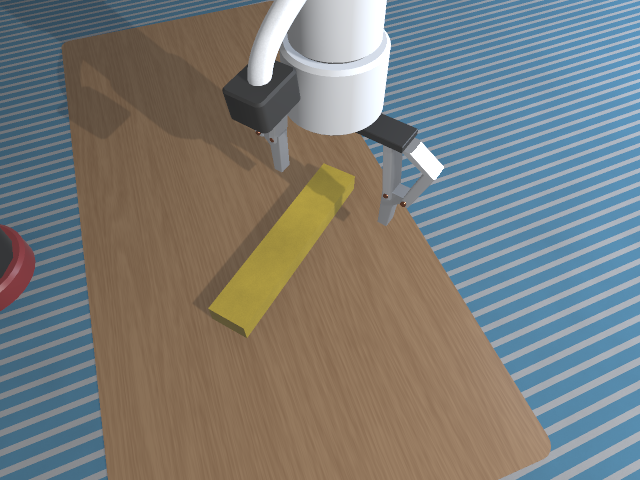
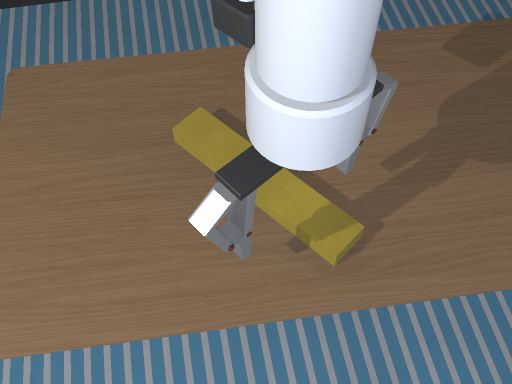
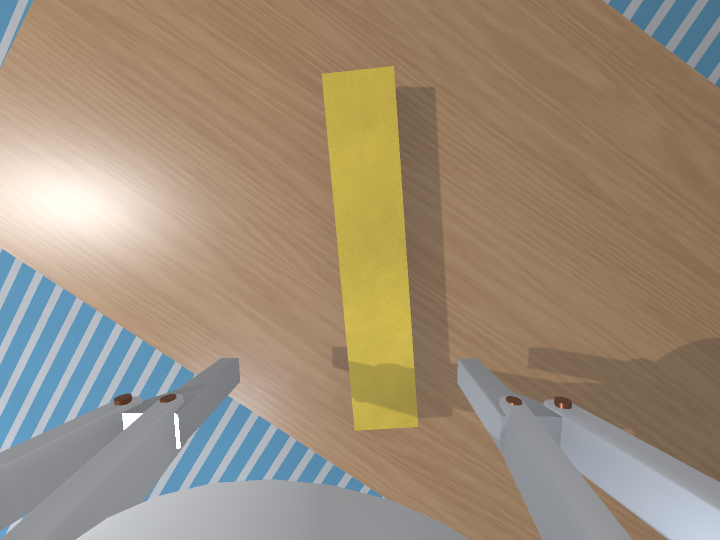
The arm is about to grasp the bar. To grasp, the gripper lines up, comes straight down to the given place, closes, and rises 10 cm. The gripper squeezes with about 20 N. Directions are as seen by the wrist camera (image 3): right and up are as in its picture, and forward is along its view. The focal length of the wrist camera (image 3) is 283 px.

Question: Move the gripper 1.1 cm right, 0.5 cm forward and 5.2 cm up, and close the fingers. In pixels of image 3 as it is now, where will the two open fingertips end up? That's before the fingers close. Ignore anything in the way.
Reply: (267, 259) and (477, 257)

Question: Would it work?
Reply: No
